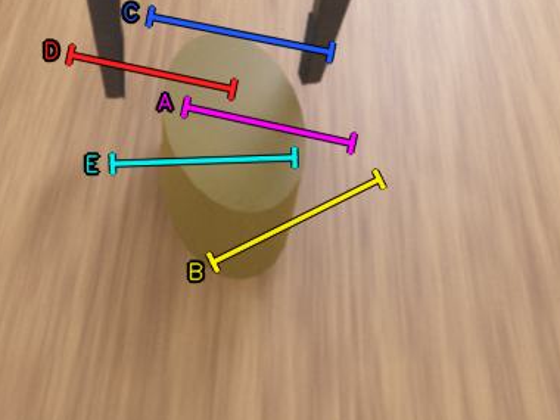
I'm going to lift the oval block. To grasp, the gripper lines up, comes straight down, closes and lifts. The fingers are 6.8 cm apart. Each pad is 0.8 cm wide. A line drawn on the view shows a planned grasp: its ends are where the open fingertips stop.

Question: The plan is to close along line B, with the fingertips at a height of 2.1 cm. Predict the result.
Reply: A finger catches its edge, and pushes it aside.
